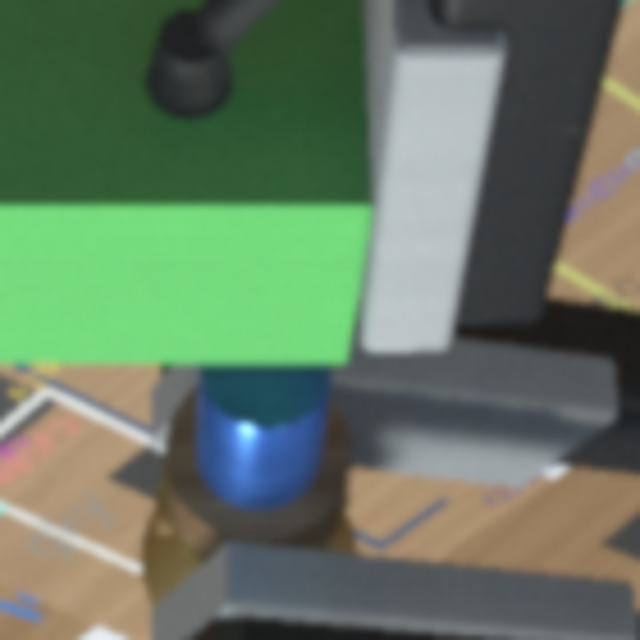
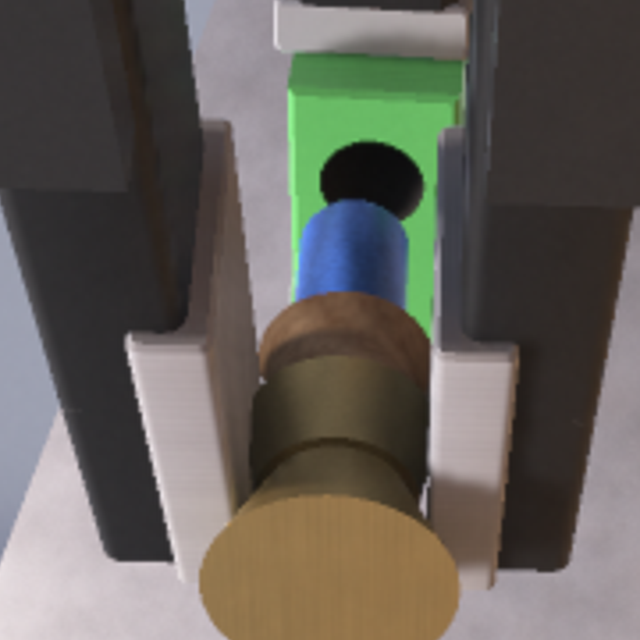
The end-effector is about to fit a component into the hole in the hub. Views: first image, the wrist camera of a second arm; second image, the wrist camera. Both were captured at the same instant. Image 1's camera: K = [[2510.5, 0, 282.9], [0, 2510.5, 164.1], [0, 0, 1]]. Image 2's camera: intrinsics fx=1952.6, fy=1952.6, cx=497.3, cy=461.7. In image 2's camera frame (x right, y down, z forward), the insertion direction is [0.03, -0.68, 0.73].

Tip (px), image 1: (265, 369)
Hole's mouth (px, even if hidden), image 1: (182, 253)
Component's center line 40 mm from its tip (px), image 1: (253, 518)
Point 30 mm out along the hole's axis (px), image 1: (176, 405)
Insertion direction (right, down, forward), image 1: [0.05, -0.49, -0.87]
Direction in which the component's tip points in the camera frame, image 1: [0.04, -0.45, -0.89]
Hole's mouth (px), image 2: (371, 185)
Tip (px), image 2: (355, 243)
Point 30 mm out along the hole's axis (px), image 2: (350, 344)
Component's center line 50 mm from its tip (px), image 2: (331, 569)
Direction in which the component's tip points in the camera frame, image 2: [-0.01, -0.67, 0.74]
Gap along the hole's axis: 22 mm
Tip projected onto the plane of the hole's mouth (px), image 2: (370, 130)
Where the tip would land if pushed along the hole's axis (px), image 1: (278, 255)

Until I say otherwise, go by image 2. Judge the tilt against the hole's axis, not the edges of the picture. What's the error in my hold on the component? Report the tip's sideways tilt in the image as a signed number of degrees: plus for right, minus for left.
-2.1°

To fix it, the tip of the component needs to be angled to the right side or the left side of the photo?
It needs to be angled to the right side.

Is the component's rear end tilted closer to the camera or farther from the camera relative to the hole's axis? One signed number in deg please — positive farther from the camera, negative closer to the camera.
-1.2

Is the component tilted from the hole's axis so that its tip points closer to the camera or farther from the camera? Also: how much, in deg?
Farther, 1.2°

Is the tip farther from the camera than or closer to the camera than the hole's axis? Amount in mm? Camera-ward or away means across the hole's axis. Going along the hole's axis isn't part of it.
Closer, 8 mm

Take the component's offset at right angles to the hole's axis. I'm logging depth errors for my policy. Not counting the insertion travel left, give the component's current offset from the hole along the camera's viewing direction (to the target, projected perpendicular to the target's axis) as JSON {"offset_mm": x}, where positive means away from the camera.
{"offset_mm": -8}

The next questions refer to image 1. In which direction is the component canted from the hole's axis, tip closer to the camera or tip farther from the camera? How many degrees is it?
Closer, 2.3°

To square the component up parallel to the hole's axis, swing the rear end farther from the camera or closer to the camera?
Closer
